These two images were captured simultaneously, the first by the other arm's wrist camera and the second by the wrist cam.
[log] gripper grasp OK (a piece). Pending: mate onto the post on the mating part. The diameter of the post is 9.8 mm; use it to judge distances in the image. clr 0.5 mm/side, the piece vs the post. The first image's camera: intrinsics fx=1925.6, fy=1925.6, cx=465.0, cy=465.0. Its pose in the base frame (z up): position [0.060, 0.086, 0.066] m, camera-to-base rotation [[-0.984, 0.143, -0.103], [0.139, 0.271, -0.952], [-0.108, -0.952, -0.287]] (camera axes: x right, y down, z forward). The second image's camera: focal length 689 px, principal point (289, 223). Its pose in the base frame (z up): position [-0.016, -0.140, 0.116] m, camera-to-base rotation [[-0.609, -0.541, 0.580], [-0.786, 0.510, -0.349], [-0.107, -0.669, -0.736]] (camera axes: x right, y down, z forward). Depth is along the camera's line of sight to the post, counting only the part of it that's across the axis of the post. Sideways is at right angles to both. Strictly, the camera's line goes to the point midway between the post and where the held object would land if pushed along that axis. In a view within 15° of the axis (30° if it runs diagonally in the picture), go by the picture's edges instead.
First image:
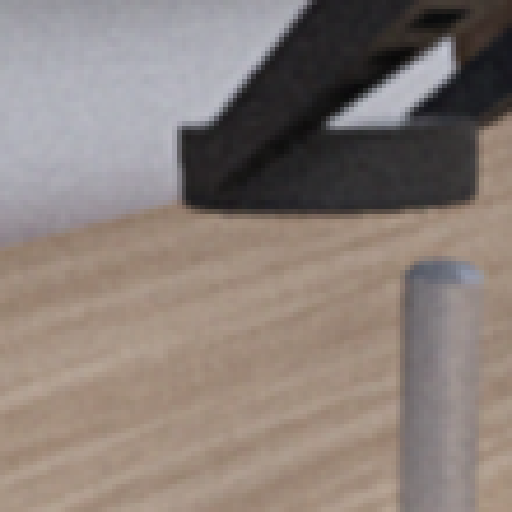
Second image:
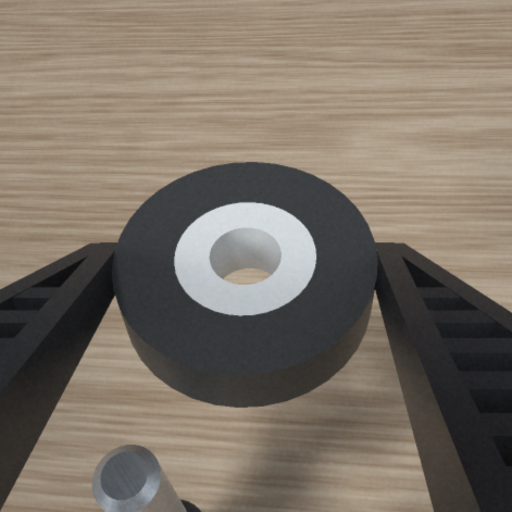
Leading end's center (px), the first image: (330, 203)
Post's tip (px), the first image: (443, 263)
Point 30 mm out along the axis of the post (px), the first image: (450, 1)
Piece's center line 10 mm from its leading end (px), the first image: (328, 126)
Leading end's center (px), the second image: (248, 295)
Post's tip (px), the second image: (124, 475)
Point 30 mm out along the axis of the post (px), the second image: (62, 392)
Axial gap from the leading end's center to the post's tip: 3 mm
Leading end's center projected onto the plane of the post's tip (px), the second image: (249, 303)
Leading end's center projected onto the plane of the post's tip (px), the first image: (330, 223)
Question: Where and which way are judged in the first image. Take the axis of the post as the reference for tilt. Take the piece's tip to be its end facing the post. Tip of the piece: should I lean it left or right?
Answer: Left.
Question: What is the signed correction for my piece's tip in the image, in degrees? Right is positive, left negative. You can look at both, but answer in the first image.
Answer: -3°
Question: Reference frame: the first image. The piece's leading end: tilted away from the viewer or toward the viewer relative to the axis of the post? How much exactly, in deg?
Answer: Toward, 3°
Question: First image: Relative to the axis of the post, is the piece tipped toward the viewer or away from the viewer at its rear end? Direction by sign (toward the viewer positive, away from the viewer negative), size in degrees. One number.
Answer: -3
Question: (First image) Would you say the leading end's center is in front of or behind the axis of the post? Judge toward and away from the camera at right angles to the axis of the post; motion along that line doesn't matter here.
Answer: Behind
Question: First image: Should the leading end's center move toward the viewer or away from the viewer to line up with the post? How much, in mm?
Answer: Toward, 29 mm
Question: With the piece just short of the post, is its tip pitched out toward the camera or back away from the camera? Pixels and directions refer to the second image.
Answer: Out toward the camera
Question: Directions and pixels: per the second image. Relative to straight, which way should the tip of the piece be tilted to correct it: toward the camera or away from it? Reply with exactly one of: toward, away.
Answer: away
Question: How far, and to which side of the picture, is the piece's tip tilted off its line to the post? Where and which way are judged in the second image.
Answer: 3° to the left
